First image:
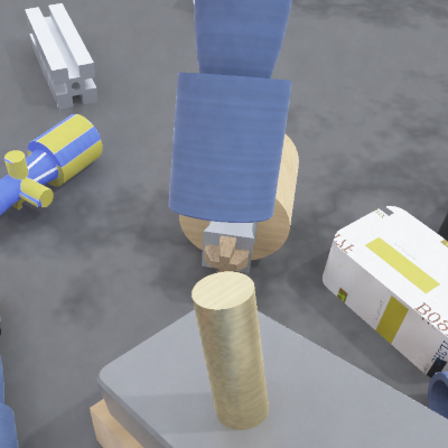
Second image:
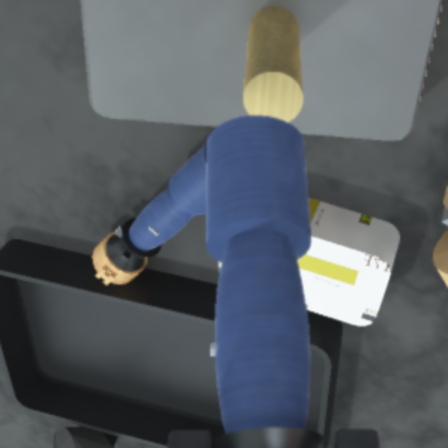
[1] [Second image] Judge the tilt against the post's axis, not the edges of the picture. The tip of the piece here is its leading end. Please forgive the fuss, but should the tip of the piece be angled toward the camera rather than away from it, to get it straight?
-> No
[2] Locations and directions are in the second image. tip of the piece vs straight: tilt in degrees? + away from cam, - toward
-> -21.9°
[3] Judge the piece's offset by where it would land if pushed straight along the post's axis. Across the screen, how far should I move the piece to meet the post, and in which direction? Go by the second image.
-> 3 mm to the right
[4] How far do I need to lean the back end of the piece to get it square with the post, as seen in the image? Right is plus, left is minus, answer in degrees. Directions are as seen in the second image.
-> -3.4°
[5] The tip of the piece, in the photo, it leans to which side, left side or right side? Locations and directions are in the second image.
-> left
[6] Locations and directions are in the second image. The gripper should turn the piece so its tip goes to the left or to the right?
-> So the tip goes to the right.
